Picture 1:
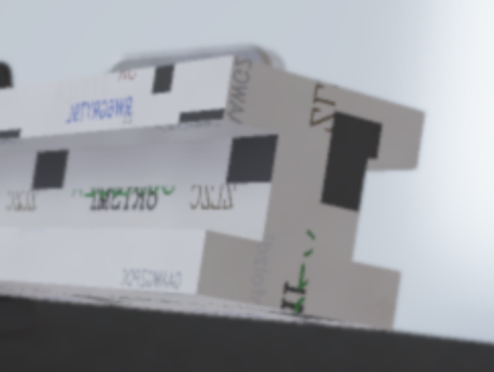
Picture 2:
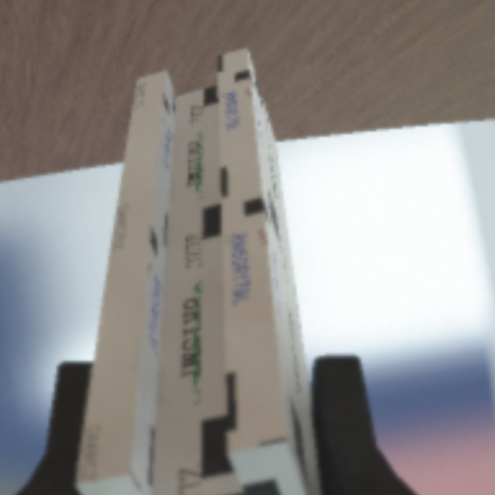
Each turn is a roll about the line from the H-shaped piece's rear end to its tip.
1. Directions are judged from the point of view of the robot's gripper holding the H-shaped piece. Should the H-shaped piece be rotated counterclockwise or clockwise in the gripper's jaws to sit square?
clockwise
